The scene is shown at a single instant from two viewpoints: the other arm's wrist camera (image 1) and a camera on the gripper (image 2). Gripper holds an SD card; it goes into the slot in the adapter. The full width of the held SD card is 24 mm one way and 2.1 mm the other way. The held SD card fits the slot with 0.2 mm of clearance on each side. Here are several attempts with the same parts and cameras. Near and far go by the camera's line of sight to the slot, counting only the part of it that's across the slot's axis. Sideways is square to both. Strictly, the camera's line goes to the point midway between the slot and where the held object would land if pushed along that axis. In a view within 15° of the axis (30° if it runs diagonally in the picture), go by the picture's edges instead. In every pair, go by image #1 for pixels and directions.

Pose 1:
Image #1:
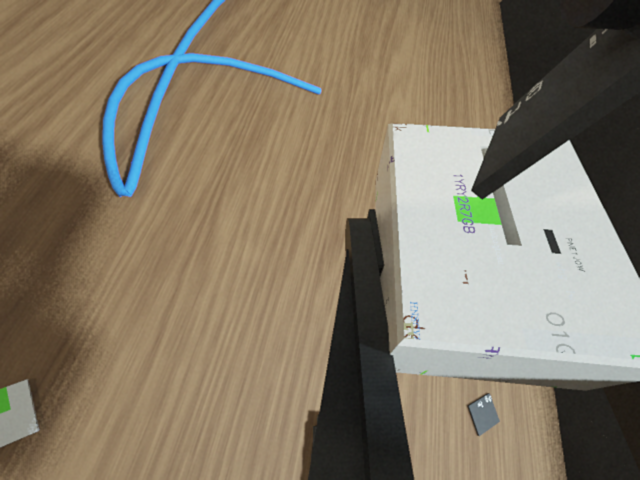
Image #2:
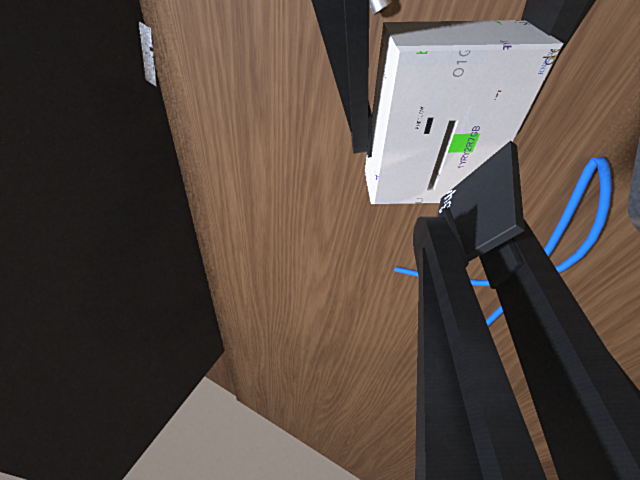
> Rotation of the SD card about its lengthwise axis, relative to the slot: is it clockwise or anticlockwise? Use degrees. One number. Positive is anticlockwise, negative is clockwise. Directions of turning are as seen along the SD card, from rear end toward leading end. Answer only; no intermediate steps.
-27

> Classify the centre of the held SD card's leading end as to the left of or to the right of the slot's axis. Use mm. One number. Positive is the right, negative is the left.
-4
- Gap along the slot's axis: 10 mm

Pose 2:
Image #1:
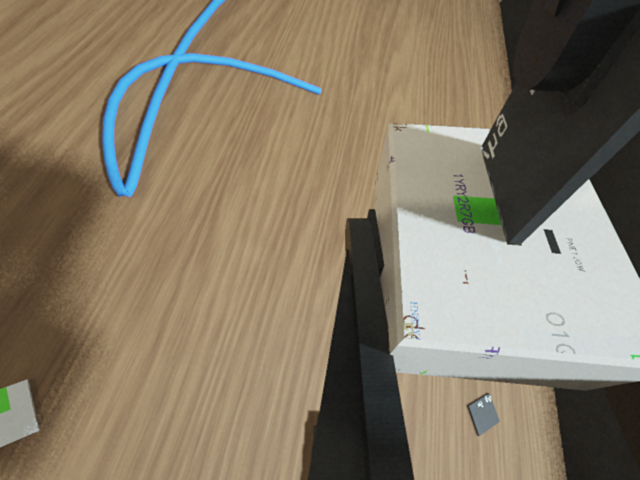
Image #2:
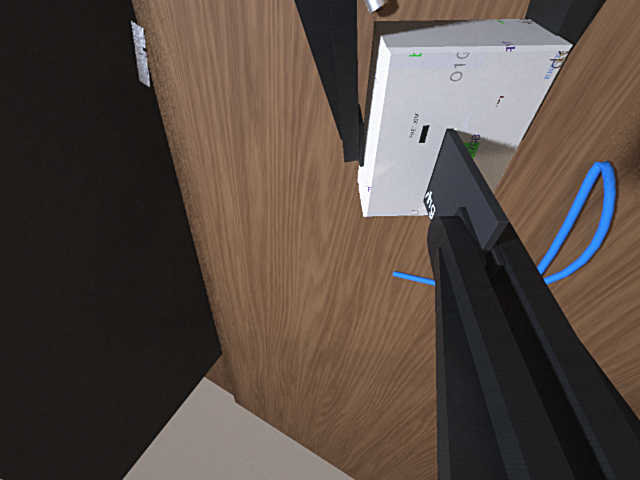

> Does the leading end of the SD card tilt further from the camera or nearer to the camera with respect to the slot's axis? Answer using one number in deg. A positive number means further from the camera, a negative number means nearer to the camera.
0

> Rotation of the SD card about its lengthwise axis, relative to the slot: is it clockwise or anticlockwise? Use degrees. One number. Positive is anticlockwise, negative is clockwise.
0

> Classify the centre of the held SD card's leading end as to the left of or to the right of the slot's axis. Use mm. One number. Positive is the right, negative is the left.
0
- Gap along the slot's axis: 0 mm

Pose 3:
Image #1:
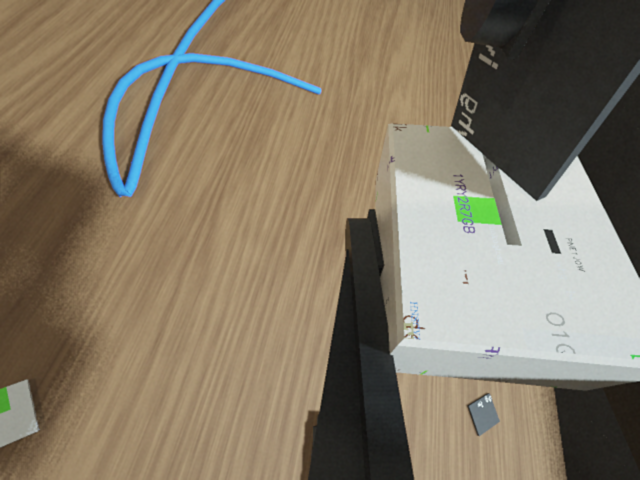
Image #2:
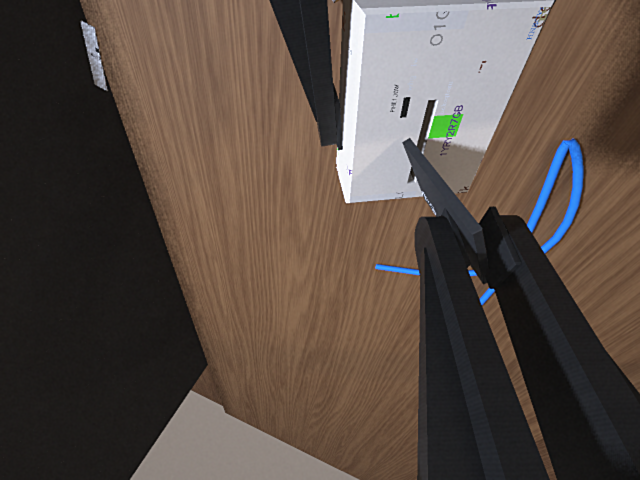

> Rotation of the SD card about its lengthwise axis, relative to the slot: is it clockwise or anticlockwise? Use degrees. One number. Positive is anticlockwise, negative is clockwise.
+29

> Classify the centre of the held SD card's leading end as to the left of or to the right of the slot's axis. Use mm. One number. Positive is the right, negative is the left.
-4
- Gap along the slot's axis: 1 mm
